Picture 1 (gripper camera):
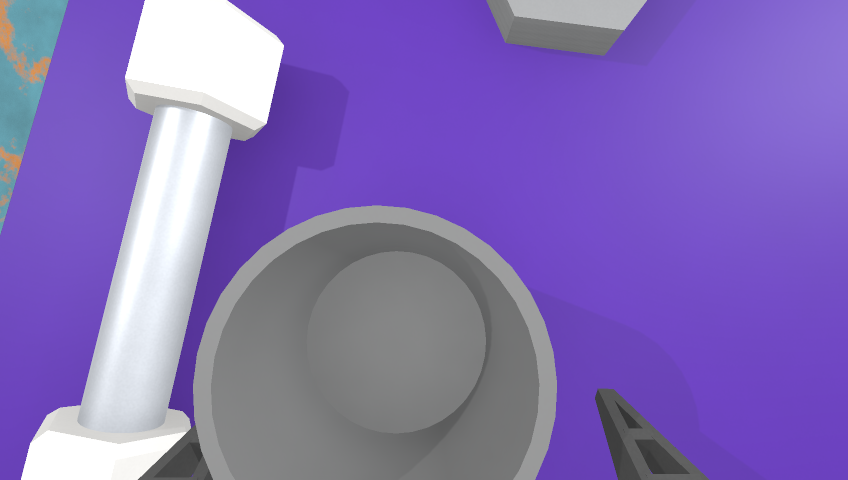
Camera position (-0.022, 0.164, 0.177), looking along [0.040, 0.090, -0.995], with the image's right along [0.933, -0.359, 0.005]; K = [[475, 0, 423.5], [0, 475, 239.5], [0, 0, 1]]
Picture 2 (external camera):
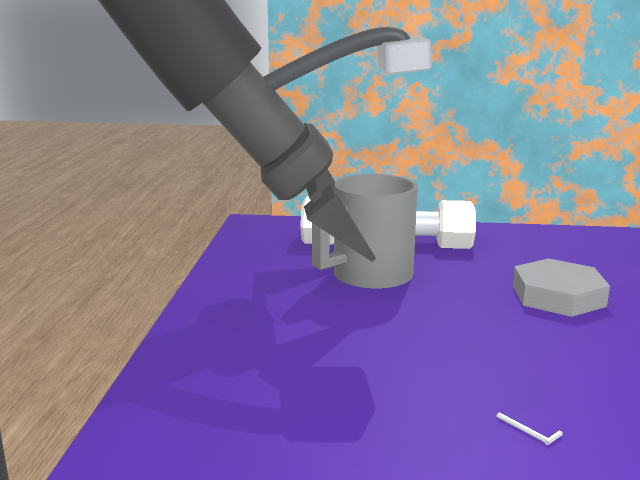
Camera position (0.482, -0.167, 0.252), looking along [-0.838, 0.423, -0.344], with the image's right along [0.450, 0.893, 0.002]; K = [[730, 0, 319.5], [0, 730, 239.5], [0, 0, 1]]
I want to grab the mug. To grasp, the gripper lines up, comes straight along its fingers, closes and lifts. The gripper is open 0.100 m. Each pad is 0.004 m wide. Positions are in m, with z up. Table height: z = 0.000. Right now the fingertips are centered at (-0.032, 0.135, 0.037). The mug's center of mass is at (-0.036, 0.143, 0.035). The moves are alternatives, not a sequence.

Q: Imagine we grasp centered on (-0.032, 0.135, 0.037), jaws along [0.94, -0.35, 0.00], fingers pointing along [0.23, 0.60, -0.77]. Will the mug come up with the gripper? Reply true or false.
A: true

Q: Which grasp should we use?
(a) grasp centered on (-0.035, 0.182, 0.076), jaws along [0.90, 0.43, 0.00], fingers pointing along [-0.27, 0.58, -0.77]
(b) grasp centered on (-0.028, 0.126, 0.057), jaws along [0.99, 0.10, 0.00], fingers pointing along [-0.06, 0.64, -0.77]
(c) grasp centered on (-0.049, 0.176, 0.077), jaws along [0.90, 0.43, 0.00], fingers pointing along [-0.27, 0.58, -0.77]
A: (b)

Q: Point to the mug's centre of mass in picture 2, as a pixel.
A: (369, 236)

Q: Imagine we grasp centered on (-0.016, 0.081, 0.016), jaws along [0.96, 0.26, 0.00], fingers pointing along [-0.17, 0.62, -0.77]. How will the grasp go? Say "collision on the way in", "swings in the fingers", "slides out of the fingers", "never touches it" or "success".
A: never touches it

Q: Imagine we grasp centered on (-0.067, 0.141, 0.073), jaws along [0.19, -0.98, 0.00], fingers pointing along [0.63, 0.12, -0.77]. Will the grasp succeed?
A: No
